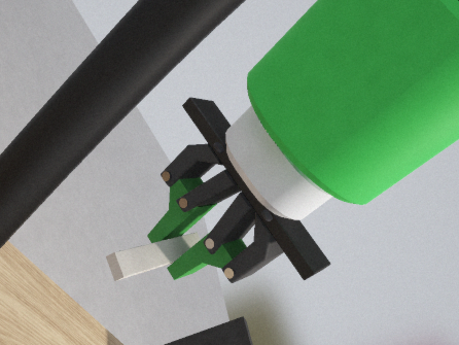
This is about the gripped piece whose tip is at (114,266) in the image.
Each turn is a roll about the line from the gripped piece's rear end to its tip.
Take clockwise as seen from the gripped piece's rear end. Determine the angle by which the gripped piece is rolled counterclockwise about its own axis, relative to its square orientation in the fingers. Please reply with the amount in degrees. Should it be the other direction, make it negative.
+14

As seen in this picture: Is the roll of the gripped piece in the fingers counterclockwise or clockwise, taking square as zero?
Clockwise

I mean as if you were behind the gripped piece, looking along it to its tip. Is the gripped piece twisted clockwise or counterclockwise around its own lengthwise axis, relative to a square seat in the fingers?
Counterclockwise
